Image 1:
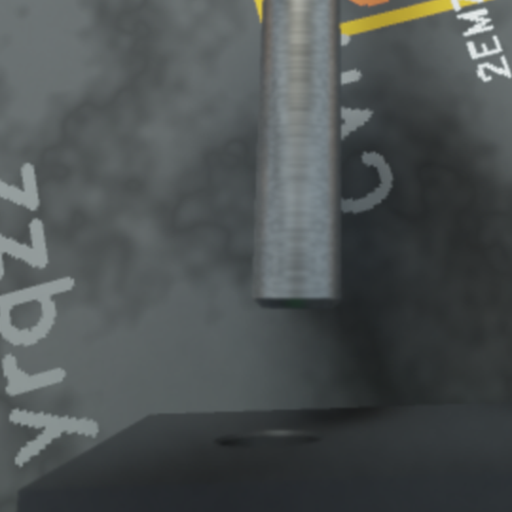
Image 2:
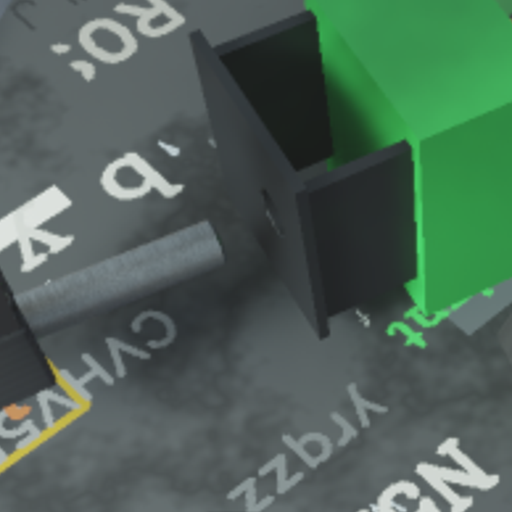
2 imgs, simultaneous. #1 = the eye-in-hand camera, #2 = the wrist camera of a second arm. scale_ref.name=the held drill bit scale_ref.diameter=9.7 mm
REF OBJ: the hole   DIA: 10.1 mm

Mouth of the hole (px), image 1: (270, 438)
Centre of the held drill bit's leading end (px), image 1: (296, 308)
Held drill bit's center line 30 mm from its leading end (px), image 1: (300, 46)
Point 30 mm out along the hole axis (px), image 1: (268, 135)
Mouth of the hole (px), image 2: (272, 212)
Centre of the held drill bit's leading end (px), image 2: (219, 241)
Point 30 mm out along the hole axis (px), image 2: (140, 269)
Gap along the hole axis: 12 mm
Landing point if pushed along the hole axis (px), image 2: (269, 219)
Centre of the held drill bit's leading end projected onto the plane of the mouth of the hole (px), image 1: (298, 430)

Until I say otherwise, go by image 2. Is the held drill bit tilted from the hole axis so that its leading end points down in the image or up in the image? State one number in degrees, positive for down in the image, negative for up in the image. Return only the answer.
1.4

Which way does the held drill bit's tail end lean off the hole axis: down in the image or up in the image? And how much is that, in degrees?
Up, 1.4°

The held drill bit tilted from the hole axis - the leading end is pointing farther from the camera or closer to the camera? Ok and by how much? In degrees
Closer, 1.2°

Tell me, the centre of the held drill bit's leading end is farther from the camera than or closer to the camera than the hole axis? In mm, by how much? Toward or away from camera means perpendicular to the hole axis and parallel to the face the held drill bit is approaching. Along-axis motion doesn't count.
Farther, 5 mm
